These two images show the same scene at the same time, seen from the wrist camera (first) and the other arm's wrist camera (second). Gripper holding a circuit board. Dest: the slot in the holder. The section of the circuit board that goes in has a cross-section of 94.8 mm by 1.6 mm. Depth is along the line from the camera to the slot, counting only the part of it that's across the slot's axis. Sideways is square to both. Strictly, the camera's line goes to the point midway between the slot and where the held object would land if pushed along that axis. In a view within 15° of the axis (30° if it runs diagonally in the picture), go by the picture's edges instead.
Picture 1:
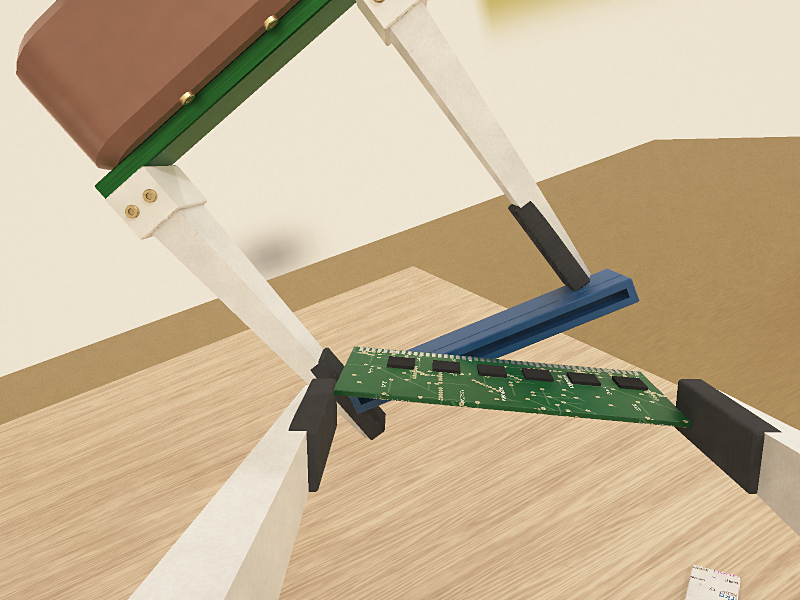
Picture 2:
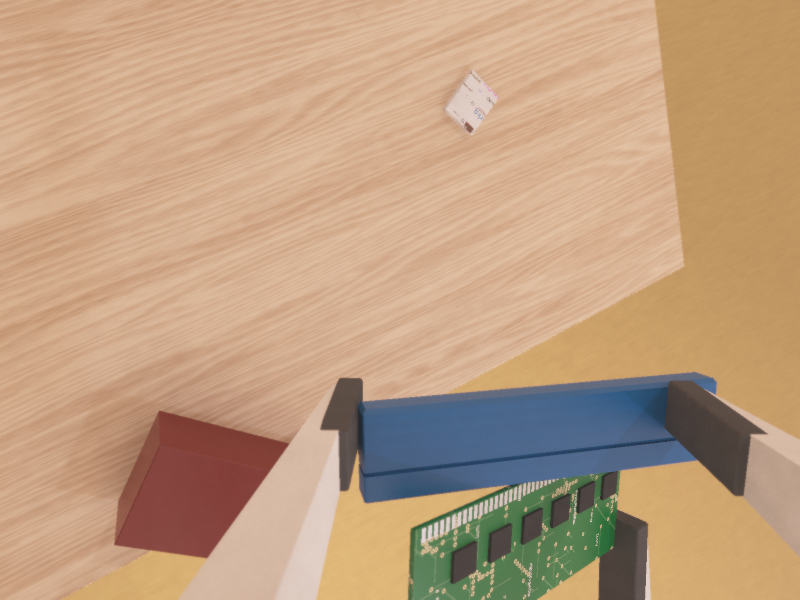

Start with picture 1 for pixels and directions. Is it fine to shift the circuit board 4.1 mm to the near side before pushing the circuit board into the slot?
No. Tilt the circuit board's back end 3 degrees right, pivoting on its leading end. Turn it 27 degrees counterclockwise, as seen from its back end. Then make that move, and guide it straight in.

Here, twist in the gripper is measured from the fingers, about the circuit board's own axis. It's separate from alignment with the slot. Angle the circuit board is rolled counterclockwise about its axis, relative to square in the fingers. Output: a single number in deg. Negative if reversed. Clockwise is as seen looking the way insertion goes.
-4

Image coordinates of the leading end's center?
(495, 360)

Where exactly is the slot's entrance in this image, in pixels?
(490, 348)

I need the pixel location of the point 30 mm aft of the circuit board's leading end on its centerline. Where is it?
(505, 395)

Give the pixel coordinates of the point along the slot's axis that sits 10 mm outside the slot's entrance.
(494, 356)

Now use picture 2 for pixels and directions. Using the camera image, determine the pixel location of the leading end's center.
(536, 474)

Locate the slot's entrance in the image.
(544, 473)

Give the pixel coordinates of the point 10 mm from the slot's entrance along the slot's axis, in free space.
(543, 507)

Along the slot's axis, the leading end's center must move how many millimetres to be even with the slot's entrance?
2.1 mm

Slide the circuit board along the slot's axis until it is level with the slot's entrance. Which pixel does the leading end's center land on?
(537, 467)

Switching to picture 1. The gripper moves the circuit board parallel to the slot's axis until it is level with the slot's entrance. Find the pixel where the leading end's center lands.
(494, 359)
